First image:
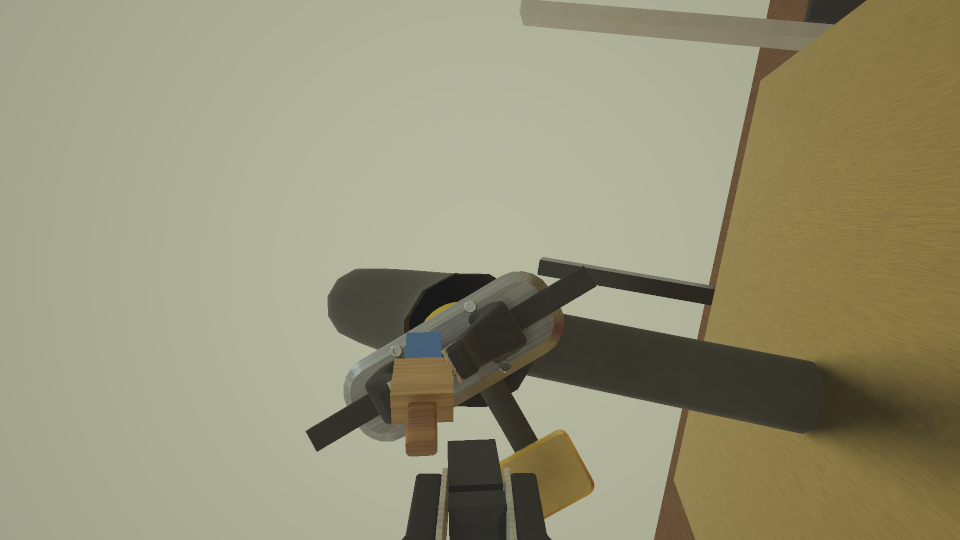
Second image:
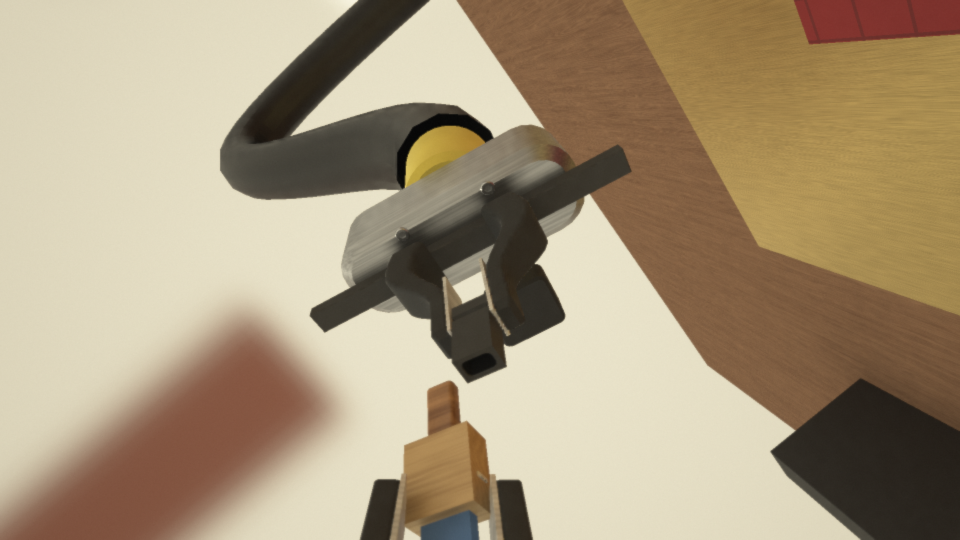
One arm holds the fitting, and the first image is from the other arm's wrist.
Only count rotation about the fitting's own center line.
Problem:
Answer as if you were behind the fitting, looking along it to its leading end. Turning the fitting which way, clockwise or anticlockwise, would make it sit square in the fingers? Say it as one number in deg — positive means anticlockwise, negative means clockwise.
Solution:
-31
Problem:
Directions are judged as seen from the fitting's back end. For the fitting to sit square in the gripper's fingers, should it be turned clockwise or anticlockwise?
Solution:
Clockwise
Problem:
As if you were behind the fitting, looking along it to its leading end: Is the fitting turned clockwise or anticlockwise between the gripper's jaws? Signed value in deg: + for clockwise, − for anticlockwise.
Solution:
-31
